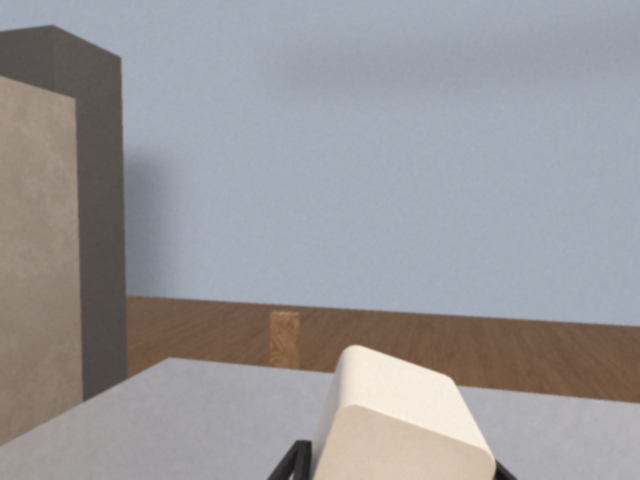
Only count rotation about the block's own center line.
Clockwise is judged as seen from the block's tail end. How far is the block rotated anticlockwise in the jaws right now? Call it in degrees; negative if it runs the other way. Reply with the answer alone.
-18
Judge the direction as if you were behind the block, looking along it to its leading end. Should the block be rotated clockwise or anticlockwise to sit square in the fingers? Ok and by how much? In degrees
18° anticlockwise
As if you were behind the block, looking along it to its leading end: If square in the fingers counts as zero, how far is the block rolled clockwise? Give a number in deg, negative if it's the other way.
18
